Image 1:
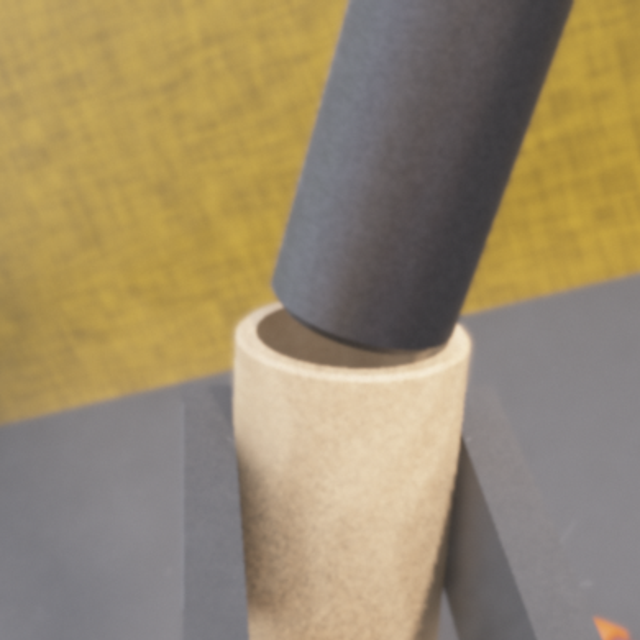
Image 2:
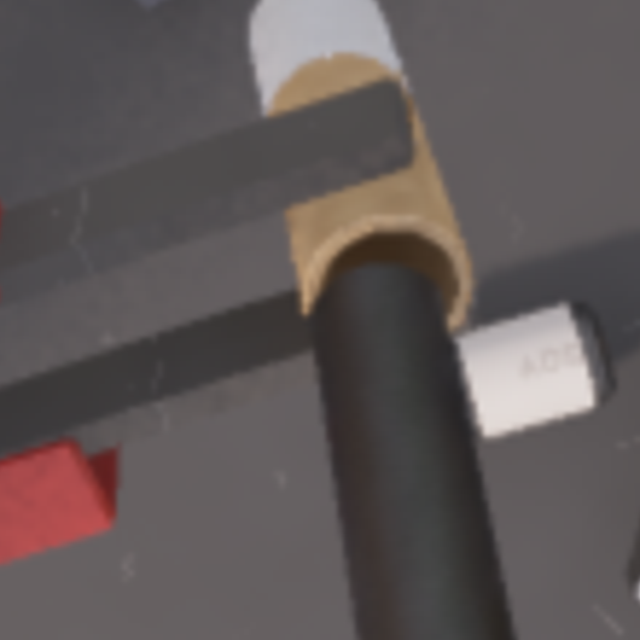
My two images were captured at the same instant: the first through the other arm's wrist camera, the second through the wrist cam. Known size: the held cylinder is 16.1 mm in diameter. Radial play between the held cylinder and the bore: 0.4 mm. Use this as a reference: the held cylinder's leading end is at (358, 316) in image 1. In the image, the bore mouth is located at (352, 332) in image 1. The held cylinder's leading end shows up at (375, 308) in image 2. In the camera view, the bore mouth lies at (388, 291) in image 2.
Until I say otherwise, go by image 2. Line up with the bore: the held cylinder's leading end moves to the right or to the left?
Right
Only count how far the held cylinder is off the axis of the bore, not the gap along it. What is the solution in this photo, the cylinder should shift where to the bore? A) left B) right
B
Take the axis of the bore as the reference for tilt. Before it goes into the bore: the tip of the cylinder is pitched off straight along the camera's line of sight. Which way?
Toward the lens
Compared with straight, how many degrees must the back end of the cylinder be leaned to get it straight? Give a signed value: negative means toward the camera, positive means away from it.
-13°
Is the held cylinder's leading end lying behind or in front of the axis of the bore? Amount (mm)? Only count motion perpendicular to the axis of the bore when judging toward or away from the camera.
Behind, 0.4 mm
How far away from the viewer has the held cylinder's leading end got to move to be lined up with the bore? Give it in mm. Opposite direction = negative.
-0.4
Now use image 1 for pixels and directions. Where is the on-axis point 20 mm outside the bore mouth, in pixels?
(367, 98)
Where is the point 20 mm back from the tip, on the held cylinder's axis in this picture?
(432, 84)
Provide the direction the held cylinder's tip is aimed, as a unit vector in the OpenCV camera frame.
[-0.22, 0.83, 0.52]
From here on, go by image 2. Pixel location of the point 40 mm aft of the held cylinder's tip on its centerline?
(424, 570)
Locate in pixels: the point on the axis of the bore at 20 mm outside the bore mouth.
(413, 381)
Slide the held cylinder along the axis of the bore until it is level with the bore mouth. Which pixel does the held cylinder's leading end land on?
(373, 298)
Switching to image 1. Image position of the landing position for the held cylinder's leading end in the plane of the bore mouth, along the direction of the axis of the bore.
(357, 340)
